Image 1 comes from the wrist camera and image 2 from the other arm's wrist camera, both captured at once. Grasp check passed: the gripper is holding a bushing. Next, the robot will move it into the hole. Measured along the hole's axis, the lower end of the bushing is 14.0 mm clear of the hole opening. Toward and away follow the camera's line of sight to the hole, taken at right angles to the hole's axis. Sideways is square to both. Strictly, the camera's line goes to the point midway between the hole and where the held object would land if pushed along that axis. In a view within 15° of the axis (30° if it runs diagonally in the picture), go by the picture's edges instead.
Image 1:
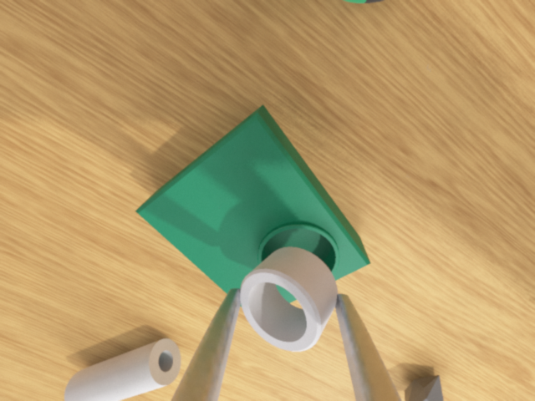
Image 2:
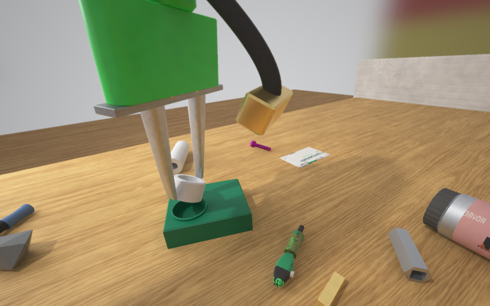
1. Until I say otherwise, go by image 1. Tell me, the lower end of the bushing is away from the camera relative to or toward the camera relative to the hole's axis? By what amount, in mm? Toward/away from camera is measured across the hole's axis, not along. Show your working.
Image 1: leading end at (298, 283), hole at (298, 259)
Image 2: leading end at (185, 196), hole at (189, 206)
Let g be the gap along the axis, d the offset away from image 1's camera, and s the offset to the right in image 1
s ≈ -0.2 mm
In image 1 it looks 11.0 mm out along the axis: 0.64 g + 0.77 d = 11.0
In image 2 it looks -1.8 mm across the axis (right is positive): -0.76 d - 0.66 s = -1.8
Solving: g = 14.1 mm, d = 2.5 mm
Answer: Away, 2.5 mm

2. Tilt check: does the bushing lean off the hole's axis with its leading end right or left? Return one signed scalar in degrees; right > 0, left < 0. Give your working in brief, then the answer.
Leading end at (298, 283)
20 mm back along its center line: (277, 310)
If it were straight, that would be at (300, 320)
The difference has a component of 22.3 px left
At about 2.5 px/mm, that's 22.3 / 2.5 = 8.9 mm
Its back end leans asin(8.9 / 20) = 26° that way, so its leading end points right
Answer: +26

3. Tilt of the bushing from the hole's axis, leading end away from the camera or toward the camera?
Away
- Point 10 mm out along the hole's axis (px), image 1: (298, 273)
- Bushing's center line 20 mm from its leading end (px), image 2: (189, 179)
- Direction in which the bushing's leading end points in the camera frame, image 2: [-0.25, 0.97, 0.03]
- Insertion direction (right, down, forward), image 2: [0.06, 0.91, 0.41]
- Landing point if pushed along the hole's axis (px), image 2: (187, 206)
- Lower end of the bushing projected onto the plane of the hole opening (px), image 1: (297, 263)
